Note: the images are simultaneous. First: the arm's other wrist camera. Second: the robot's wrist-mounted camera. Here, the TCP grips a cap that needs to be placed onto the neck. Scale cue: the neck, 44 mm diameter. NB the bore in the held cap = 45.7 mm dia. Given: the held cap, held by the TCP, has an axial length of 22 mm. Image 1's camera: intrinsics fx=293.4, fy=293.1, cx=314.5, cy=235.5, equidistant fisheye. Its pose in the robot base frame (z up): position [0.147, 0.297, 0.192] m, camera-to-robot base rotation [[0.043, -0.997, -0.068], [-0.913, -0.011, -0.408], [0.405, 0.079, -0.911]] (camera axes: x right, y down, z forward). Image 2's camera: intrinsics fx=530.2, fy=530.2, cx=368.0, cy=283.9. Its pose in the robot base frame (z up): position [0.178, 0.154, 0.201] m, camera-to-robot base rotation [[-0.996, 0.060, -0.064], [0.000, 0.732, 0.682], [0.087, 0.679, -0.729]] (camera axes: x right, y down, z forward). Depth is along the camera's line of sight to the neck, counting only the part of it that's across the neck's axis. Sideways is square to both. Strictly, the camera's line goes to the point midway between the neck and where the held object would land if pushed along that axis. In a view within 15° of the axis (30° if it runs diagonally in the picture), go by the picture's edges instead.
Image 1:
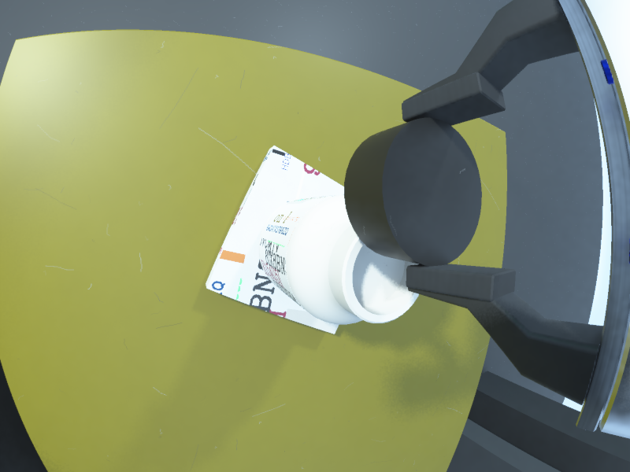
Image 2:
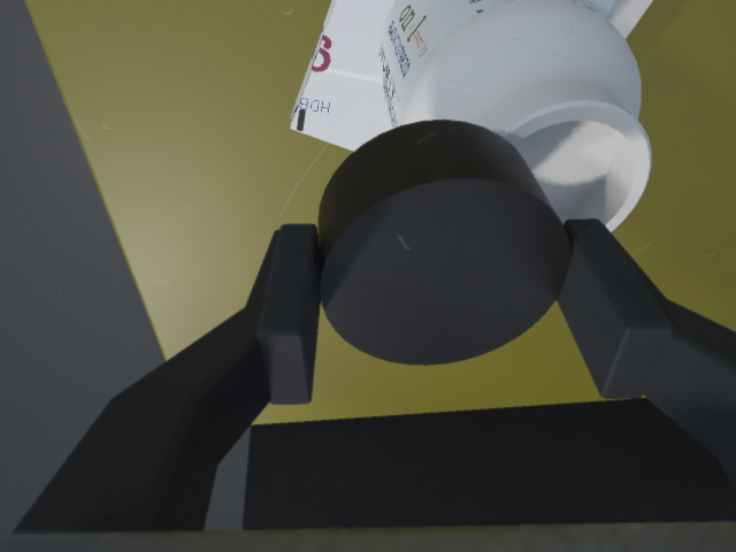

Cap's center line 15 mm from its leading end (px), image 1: (426, 192)
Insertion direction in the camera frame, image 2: [-0.09, -0.68, 0.73]
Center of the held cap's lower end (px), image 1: (398, 193)
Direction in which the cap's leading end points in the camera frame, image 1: [-0.41, -0.08, 0.91]
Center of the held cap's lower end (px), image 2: (426, 220)
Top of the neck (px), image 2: (556, 193)
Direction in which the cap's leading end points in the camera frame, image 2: [-0.09, -0.68, 0.73]
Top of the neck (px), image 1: (390, 272)
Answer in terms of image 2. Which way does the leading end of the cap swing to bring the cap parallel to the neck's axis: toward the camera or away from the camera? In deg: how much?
0.0°
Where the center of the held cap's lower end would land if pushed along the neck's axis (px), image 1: (390, 194)
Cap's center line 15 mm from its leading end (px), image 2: (438, 264)
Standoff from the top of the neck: 5 mm
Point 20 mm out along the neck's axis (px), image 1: (425, 282)
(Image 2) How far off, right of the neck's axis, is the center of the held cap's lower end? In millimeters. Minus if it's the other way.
-29
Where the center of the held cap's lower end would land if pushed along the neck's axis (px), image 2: (422, 207)
